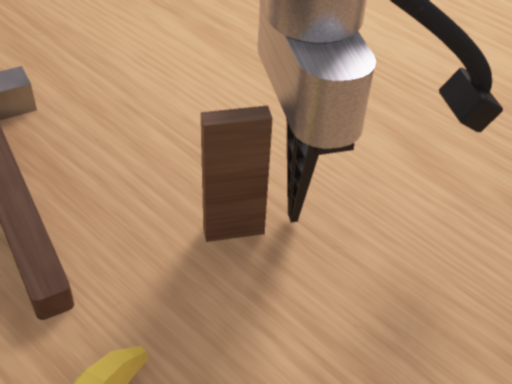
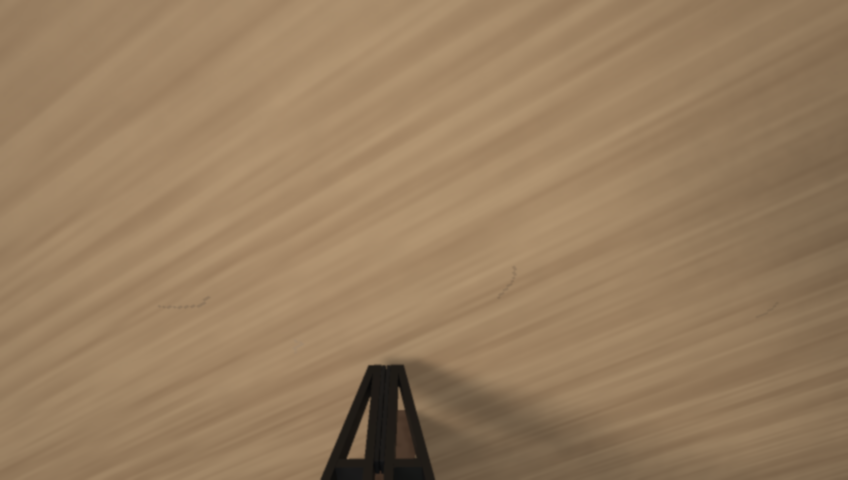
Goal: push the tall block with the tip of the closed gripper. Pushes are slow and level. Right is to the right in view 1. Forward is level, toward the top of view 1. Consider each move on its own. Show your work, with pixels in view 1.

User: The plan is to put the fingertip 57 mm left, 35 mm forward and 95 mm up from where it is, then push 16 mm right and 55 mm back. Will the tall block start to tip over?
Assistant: Center of mass: [235, 178]
Path: [218, 86] to [240, 139]
The push is 100 mm up, and the edge of the base is 7 mm past the center of mass.
Tipping takes table friction over about 0.1, and most tables have more.
Answer: Yes

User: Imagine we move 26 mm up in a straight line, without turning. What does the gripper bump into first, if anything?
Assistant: Path of the gripper's tip: [292, 217] to [295, 193]
Height above the table: 5 mm to 31 mm
Nothing is in the way.
Answer: Nothing
